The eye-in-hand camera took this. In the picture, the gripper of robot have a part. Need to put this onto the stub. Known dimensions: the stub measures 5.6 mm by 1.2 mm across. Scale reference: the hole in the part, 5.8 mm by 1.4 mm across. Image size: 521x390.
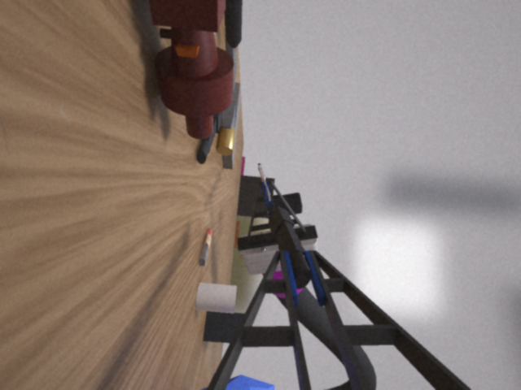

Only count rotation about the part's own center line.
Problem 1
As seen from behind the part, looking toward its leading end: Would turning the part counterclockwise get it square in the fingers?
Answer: yes
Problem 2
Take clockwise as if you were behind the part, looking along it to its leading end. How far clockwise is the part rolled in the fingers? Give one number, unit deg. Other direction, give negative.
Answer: 29
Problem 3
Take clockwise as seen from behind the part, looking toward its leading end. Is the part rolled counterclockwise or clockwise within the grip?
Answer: clockwise
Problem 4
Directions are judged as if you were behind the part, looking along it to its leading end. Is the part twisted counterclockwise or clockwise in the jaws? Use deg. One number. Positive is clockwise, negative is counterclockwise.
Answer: 29
